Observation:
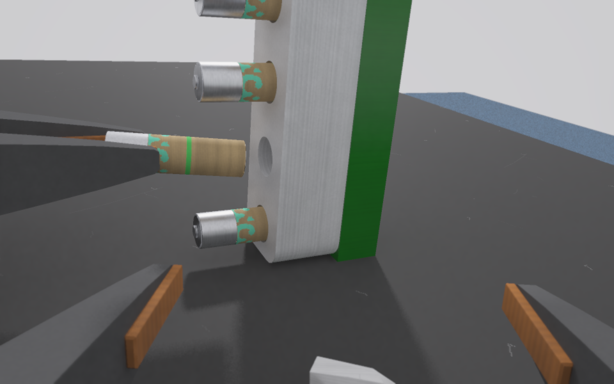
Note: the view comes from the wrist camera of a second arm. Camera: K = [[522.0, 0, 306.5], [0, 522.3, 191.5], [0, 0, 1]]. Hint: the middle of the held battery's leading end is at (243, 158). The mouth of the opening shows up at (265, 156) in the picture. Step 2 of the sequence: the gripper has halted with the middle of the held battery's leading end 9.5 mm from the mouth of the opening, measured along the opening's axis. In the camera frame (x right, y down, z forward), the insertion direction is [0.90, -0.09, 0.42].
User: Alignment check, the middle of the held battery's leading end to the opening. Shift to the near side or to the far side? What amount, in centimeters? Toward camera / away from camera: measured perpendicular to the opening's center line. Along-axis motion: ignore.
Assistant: 0.1 cm to the far side

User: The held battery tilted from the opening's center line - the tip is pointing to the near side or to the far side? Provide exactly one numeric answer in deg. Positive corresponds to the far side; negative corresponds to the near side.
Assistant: -9.1

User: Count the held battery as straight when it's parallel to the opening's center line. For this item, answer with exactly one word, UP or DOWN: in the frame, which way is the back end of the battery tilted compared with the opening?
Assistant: UP

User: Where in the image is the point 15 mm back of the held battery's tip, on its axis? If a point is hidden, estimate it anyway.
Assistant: (204, 156)

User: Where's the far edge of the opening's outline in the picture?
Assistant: (258, 157)

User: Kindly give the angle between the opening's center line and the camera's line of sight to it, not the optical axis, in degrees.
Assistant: 69.3

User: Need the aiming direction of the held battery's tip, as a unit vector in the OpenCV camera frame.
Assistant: [0.96, 0.04, 0.28]

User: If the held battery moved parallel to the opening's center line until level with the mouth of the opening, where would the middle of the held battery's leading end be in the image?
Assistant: (266, 157)

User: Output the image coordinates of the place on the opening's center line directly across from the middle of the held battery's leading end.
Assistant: (242, 158)

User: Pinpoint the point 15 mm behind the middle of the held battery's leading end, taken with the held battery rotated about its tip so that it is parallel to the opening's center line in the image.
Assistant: (205, 161)
